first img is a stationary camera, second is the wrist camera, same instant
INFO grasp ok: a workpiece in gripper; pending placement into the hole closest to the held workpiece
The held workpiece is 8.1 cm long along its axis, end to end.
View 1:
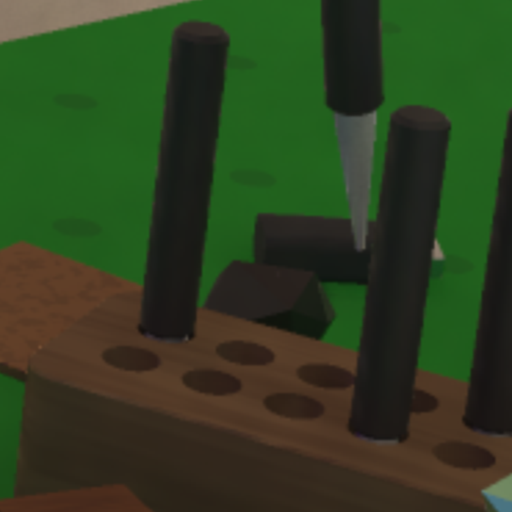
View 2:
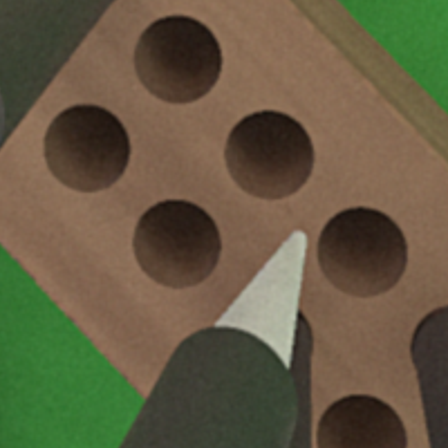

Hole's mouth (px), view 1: x=326, y=376
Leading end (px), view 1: x=360, y=248
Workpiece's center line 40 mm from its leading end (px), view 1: x=351, y=27
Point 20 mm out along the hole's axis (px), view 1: x=340, y=267
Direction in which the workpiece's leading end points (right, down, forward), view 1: [0.08, 0.94, 0.32]
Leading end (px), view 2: x=298, y=239
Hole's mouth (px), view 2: x=269, y=154
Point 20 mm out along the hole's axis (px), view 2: x=262, y=228
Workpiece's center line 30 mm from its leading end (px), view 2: x=218, y=421
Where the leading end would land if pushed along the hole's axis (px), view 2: x=299, y=151
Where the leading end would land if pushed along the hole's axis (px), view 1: x=343, y=374

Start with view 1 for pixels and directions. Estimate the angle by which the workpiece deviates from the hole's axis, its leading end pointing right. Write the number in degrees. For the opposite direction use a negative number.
9

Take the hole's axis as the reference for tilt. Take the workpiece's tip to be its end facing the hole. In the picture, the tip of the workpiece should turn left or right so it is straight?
left

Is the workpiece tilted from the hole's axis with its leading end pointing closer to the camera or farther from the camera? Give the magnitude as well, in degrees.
Farther, 4°

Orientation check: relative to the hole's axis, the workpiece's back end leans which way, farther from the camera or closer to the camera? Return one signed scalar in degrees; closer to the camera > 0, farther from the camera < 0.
4

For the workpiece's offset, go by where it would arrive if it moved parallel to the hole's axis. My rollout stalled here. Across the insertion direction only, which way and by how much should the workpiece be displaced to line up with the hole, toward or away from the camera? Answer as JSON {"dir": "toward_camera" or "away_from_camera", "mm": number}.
{"dir": "toward_camera", "mm": 2}
